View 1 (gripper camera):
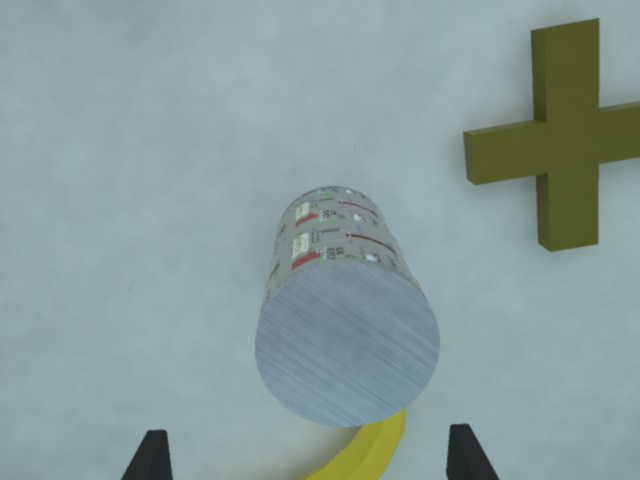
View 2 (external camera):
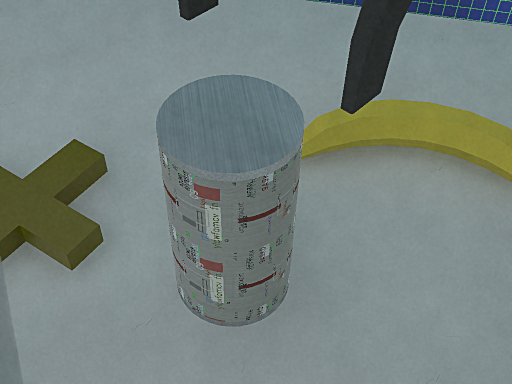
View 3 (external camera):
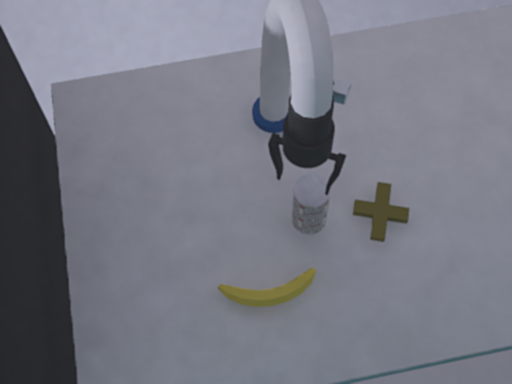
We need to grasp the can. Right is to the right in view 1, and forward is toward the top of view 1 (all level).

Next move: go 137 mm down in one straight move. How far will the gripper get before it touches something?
About 39 mm
